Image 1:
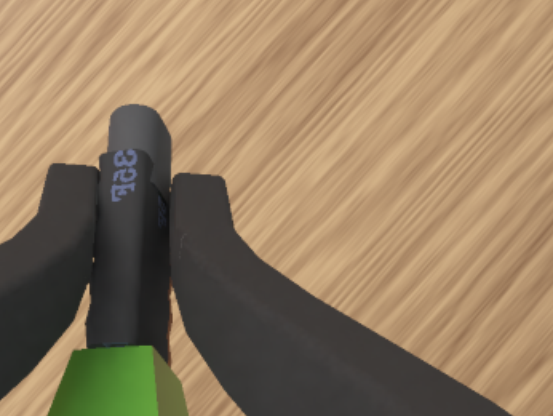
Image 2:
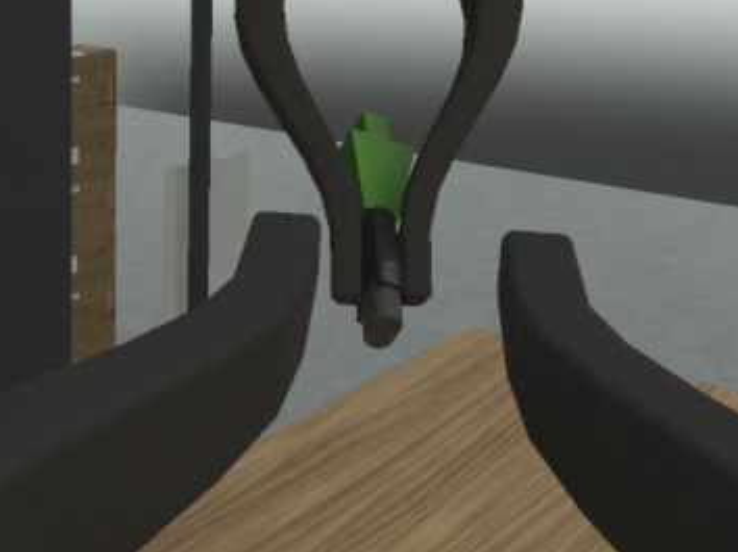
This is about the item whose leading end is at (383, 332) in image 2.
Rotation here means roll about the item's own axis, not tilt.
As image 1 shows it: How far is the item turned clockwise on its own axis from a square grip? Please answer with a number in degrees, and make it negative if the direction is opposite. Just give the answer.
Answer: -21
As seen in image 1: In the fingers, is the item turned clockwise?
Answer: no
